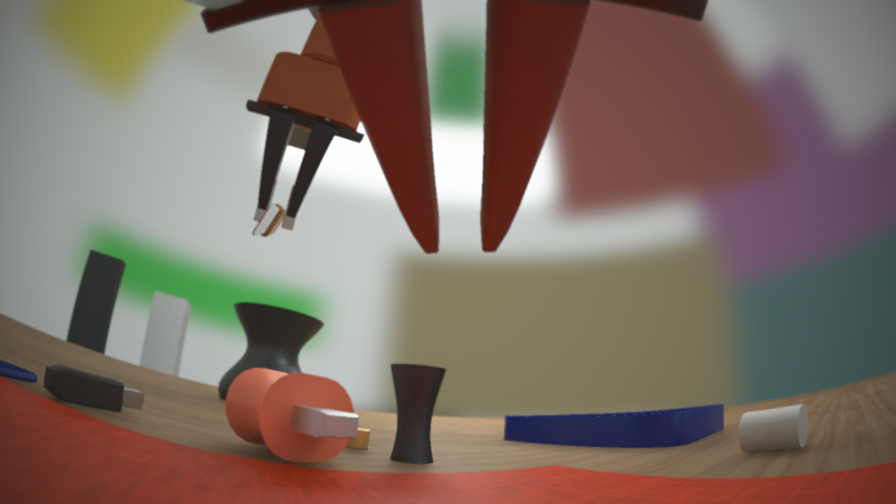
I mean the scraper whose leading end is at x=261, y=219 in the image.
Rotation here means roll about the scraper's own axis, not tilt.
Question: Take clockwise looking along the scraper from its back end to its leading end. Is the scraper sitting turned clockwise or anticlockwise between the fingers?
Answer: Anticlockwise

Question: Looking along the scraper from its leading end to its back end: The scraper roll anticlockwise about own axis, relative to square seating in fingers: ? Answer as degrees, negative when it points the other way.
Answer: -20
